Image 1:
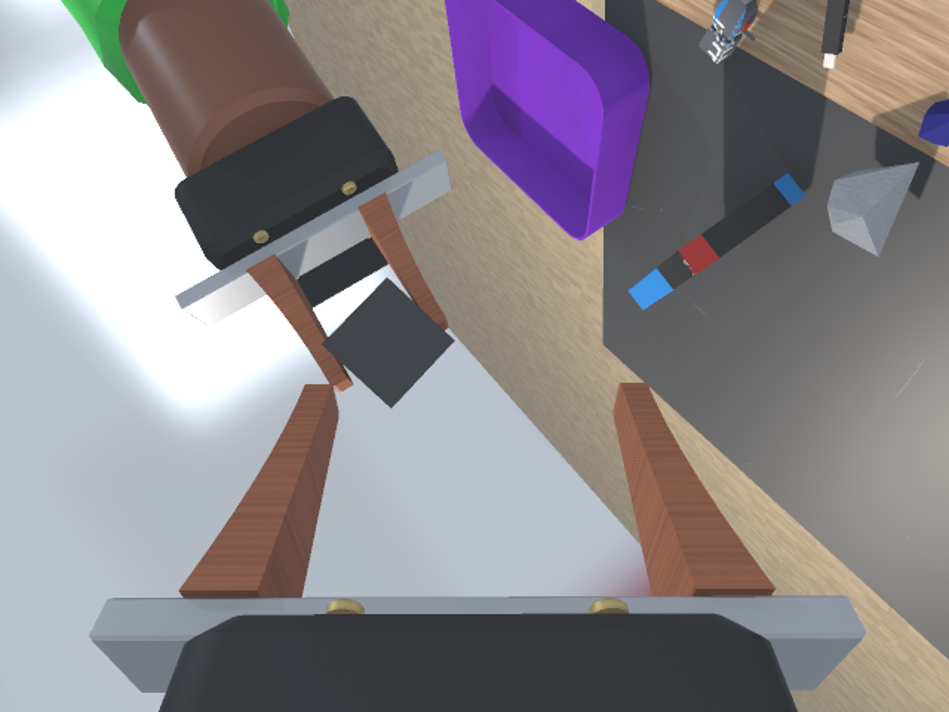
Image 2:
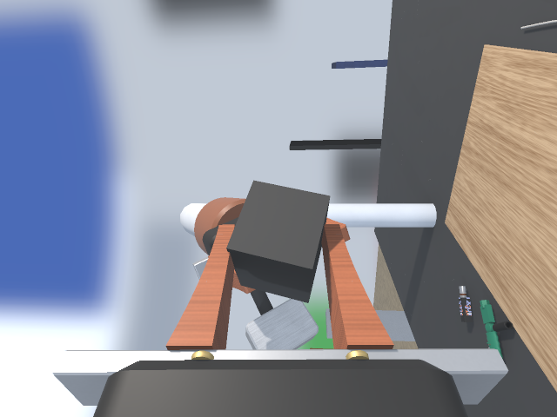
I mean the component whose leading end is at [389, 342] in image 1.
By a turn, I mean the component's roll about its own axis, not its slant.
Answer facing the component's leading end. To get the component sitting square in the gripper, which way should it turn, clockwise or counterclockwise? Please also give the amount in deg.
16° clockwise
